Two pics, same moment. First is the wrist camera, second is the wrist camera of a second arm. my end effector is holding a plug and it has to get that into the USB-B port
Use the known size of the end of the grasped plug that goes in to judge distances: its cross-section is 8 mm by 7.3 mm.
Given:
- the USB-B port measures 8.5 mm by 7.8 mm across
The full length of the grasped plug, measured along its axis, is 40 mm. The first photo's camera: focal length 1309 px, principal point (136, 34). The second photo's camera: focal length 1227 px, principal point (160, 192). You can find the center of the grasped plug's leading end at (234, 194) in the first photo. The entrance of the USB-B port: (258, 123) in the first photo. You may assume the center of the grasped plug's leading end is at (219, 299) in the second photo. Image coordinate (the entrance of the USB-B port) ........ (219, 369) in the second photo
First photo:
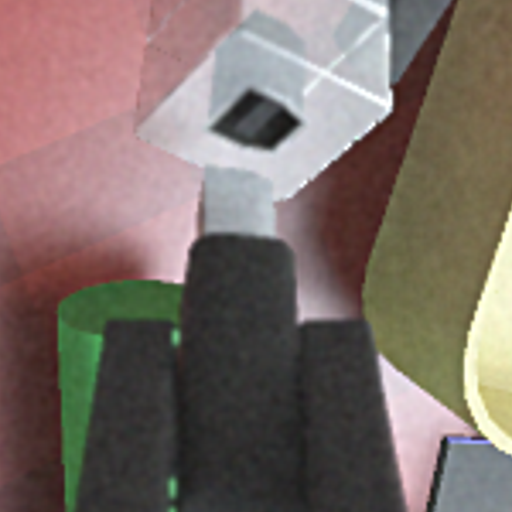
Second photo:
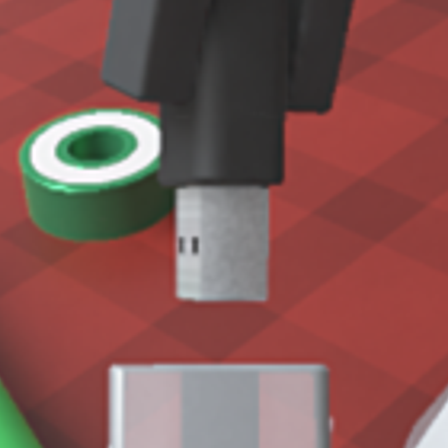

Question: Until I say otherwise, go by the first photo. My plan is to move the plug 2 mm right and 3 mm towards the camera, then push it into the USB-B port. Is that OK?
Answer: Not yet. Swing the plug's back end 4° left and 8° away from the camera, pivoting on its tip. Turn it 25° clockwise, as seen from its back end. Then make that move, and guide it straight in.
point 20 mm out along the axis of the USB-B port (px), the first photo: (248, 277)
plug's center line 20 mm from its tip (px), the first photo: (236, 344)
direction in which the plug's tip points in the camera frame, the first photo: [0.05, -0.61, 0.79]
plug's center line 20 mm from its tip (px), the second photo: (220, 111)
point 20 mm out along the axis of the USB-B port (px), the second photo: (217, 176)
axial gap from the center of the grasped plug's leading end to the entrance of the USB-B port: 7 mm
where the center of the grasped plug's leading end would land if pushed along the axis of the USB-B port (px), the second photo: (220, 370)
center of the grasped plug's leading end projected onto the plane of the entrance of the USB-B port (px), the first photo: (238, 140)
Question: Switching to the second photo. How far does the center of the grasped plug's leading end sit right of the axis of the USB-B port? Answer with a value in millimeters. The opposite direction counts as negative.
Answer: 0
